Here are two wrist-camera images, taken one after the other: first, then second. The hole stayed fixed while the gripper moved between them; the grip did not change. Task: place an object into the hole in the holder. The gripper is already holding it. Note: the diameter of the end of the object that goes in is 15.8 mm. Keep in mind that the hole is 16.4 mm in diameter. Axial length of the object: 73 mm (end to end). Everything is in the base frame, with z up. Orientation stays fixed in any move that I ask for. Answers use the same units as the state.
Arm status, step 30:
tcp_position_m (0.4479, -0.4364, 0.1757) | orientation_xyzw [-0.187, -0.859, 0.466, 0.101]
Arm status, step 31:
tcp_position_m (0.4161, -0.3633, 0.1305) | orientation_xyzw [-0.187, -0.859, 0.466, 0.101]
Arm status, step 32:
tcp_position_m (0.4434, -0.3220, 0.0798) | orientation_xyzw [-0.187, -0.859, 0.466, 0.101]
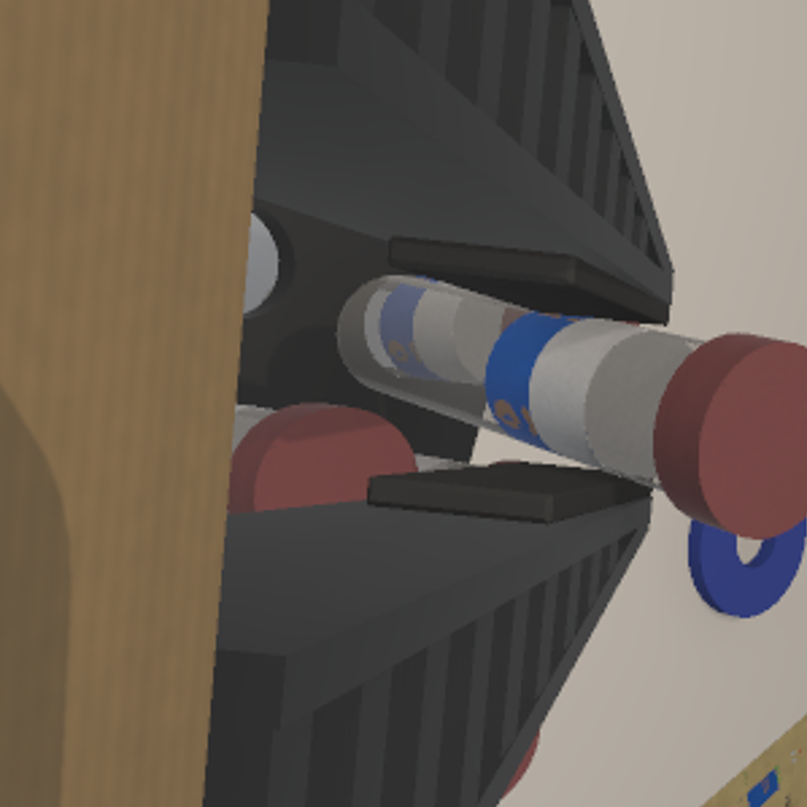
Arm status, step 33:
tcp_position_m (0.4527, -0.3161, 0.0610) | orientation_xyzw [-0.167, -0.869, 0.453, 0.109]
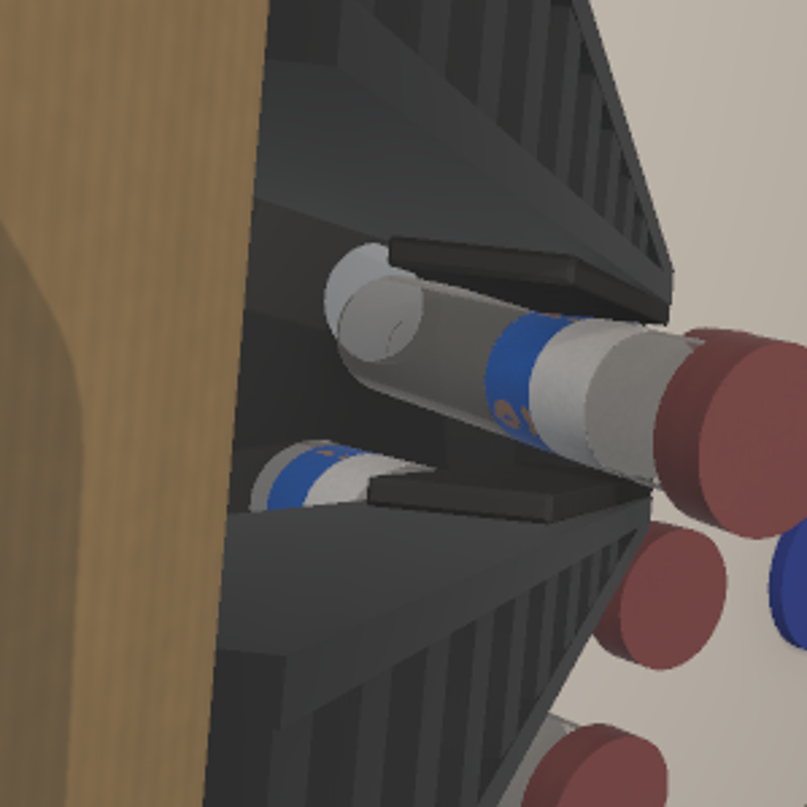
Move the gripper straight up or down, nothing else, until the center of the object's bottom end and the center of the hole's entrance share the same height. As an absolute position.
(0.4527, -0.3161, 0.0582)
